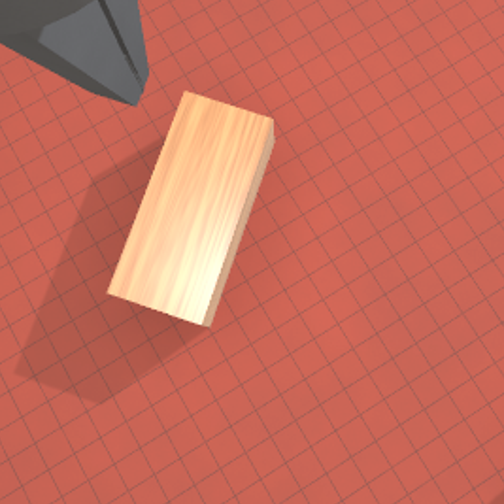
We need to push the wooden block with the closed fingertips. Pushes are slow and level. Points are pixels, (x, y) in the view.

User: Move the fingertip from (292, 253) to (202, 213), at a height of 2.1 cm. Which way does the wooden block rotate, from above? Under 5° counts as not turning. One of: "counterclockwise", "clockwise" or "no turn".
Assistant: no turn

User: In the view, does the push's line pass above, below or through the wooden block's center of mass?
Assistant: Through it

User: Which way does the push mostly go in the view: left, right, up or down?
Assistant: left
